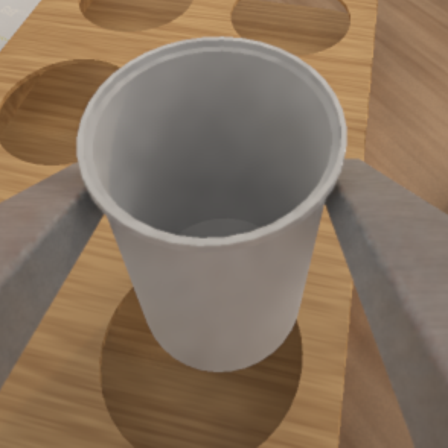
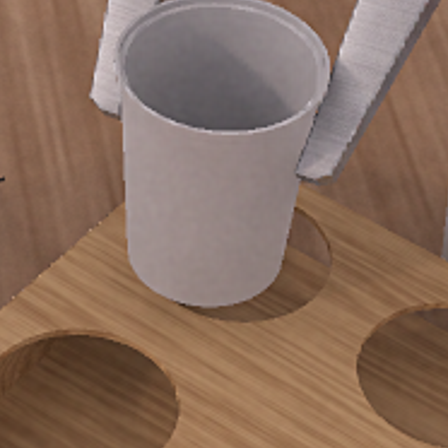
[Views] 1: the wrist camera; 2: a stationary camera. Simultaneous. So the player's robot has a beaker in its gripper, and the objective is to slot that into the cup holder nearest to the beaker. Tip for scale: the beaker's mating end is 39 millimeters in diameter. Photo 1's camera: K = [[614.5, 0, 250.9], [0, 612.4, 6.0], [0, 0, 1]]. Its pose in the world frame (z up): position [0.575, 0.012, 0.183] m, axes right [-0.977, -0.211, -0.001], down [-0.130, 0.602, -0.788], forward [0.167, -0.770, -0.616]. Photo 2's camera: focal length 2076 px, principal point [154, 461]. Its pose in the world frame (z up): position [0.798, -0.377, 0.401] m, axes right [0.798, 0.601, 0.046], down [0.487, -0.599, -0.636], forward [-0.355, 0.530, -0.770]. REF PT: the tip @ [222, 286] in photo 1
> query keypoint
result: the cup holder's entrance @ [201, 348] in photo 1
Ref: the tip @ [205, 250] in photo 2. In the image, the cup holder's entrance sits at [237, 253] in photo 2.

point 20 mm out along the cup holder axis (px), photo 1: [197, 308]
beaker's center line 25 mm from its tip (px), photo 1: [219, 229]
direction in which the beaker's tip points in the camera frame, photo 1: [0.00, 0.79, 0.62]
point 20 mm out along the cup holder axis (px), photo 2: [243, 195]
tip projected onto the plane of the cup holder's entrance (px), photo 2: [203, 274]
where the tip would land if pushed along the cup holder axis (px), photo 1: [223, 303]

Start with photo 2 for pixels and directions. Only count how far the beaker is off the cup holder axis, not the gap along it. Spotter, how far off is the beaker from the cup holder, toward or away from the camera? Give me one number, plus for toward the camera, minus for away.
+8.7 mm

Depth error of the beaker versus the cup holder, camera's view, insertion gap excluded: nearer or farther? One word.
nearer

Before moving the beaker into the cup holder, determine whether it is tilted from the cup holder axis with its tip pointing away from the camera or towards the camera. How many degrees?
0°

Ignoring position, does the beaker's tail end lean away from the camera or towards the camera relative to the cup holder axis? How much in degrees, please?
0°

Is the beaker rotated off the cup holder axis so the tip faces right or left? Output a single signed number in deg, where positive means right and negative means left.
0
